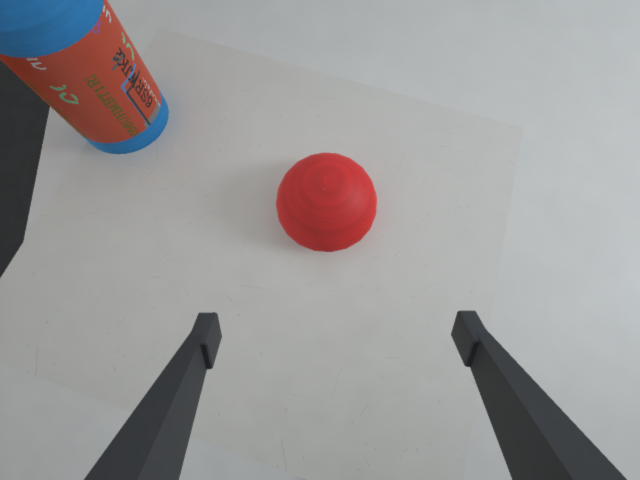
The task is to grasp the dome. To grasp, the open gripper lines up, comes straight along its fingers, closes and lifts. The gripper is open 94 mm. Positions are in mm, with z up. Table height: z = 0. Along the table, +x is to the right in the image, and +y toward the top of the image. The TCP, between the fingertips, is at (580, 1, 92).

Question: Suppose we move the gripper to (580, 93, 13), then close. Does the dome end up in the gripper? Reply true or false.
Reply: true

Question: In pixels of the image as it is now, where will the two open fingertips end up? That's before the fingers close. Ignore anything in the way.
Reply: (260, 198) and (394, 198)

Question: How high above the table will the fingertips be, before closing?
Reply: 13 mm
